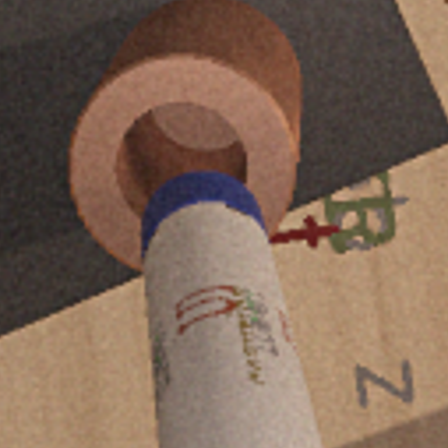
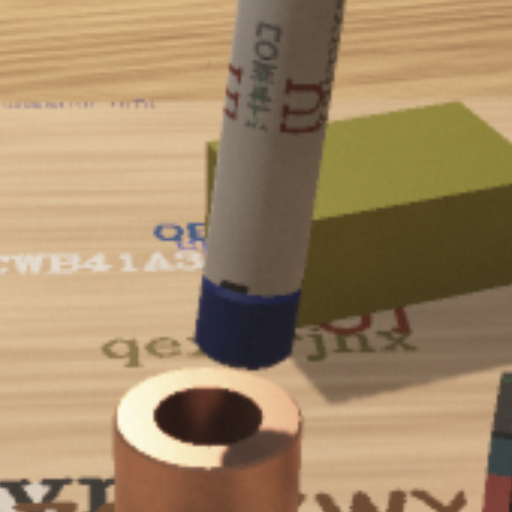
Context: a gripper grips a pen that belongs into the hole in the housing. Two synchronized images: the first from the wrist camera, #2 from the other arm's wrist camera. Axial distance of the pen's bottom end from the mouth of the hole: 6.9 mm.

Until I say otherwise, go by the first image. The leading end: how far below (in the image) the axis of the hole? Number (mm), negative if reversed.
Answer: +3
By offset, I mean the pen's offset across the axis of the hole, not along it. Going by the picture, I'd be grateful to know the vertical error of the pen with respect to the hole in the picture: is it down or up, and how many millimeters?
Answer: Down, 3 mm
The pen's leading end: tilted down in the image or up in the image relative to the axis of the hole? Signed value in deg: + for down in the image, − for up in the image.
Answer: -6
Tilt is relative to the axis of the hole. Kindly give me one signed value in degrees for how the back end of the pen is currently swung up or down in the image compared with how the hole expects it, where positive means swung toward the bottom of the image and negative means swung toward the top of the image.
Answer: +6°
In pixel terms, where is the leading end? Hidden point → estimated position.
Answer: (201, 225)
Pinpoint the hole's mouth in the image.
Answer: (181, 167)
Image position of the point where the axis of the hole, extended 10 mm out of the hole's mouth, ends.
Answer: (172, 195)
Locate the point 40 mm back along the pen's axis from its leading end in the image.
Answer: (237, 438)
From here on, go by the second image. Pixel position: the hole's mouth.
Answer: (208, 415)
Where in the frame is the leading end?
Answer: (242, 352)
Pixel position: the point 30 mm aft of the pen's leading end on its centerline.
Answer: (279, 84)
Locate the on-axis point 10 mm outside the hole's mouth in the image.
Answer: (209, 337)
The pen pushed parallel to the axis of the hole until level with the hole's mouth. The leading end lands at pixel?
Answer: (240, 406)
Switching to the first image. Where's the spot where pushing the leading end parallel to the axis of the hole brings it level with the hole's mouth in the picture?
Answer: (206, 205)
